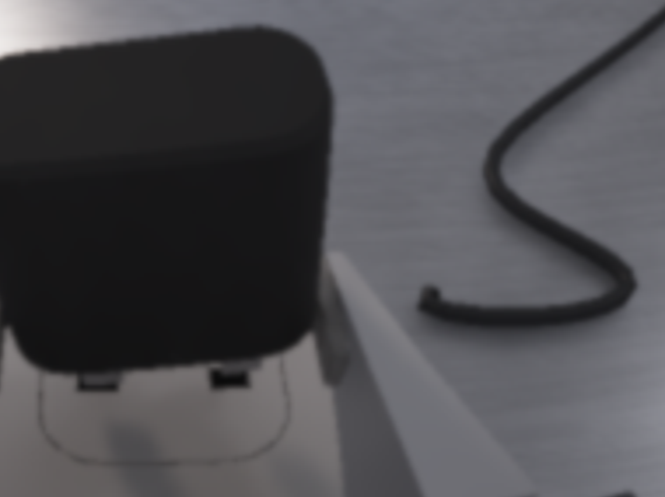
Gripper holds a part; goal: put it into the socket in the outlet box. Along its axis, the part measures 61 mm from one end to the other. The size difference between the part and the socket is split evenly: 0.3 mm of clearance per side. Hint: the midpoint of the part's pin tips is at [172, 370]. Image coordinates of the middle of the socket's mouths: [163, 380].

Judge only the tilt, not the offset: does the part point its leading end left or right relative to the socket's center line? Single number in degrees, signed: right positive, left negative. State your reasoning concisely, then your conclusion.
Leading end at [172, 370]
50 mm back along its center line: [142, 161]
If it were straight, that would be at [195, 143]
The difference has a component of 51.0 px left
At about 8.43 px/mm, that's 51.0 / 8.43 = 6.0 mm
Its back end leans asin(6.0 / 50) = 7° that way, so its leading end points right
Answer: 7
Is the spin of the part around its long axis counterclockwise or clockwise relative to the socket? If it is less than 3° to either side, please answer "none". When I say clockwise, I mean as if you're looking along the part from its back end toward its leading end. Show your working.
Across its leading end, its midline runs from [84, 376] to [260, 360]
Matched to the socket, that would run from [84, 376] to [260, 360]
So it's rolled about 0°
Answer: none
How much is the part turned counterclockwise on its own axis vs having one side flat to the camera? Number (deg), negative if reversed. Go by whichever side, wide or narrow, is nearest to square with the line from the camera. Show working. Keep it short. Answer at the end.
Across its leading end, its midline runs from [84, 376] to [260, 360]
Square to the camera, that would run from [85, 381] to [259, 355]
So it's rolled about 4° clockwise
Answer: -4
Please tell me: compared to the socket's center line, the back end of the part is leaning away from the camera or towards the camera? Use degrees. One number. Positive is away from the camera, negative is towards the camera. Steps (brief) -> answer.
If it were straight, the part would be seen about 33° from end-on
It's seen about 30° from end-on
Its back end leans 33 - 30 = 3° towards the camera, so its leading end points away from the camera
Answer: -3
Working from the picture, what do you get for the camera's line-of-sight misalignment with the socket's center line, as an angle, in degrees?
32
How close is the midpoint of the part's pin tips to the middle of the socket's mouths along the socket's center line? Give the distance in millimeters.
5.1 mm
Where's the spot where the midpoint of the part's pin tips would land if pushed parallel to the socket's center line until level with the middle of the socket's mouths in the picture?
[170, 386]
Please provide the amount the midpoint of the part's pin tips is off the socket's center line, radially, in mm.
1.6
